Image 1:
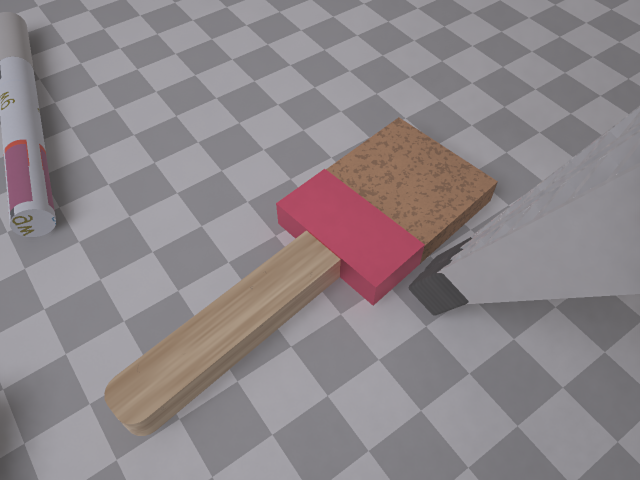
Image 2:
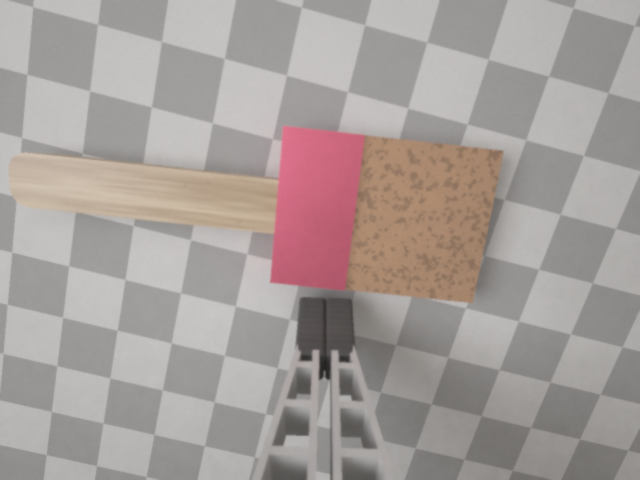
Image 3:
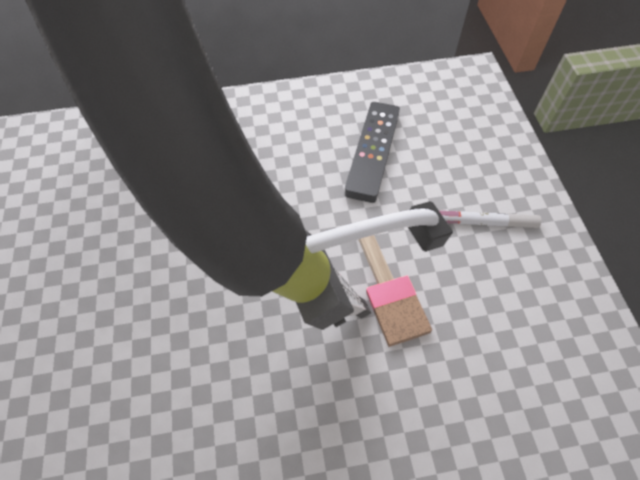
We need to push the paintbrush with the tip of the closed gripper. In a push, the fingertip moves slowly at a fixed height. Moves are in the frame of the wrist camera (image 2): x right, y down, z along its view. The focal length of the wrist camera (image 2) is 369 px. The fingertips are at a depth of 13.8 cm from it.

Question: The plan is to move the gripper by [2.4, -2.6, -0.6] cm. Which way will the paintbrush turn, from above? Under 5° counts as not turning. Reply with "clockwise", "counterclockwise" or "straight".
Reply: counterclockwise

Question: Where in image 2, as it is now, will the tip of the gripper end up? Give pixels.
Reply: [392, 239]

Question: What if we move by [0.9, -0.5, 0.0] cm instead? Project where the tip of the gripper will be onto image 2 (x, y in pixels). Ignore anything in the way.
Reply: [348, 297]

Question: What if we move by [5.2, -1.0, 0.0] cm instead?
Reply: [465, 284]

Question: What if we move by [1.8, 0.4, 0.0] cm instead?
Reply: [374, 319]

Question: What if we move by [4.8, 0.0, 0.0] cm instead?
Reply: [454, 310]

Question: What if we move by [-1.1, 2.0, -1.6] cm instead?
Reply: [292, 381]
